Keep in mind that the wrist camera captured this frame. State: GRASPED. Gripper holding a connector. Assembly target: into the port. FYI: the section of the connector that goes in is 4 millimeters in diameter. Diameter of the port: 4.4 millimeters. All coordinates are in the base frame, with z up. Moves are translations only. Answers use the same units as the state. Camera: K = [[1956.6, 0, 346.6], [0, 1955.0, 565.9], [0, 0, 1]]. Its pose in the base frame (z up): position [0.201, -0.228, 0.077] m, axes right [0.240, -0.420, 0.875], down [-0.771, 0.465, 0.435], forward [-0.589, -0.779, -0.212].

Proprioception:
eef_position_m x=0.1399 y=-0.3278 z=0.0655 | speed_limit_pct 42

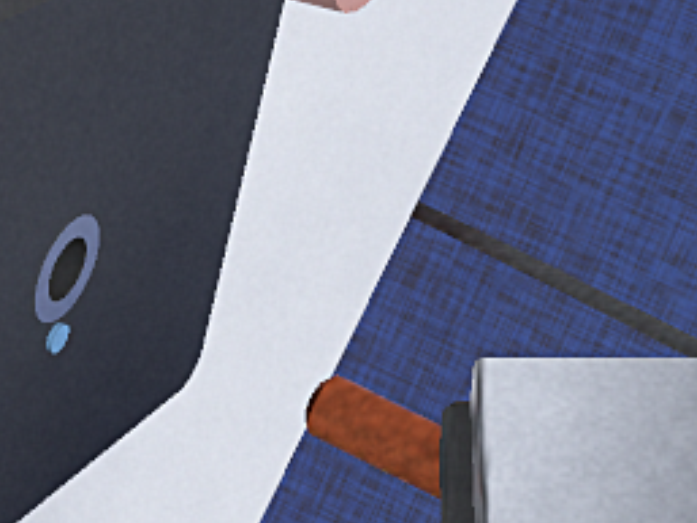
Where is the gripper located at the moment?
x=0.1399 y=-0.3278 z=0.0655
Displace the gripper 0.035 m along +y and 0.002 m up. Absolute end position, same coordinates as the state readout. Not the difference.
x=0.1399 y=-0.2928 z=0.0675
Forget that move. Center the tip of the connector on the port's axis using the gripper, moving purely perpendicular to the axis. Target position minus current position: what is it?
x=0.0015 y=0.0009 z=0.0000
